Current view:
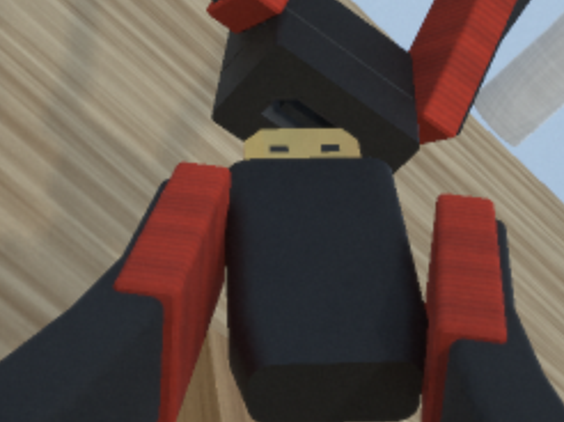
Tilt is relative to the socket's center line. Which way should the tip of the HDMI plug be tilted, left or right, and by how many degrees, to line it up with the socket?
Right, 7 degrees

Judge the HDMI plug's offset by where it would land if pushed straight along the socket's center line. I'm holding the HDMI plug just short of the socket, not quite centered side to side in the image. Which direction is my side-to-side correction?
Rightward.

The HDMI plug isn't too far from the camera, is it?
No, it isn't.

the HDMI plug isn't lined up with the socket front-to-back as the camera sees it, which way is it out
forward, toward the camera

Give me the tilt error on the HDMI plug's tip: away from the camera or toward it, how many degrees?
Toward the camera, 2°

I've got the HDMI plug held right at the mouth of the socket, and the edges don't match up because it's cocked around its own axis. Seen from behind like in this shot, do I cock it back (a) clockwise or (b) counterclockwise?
a

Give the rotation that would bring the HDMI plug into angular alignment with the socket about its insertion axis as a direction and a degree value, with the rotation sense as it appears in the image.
clockwise 36 deg

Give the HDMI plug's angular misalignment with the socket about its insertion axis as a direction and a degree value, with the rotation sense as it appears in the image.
anticlockwise 36 deg
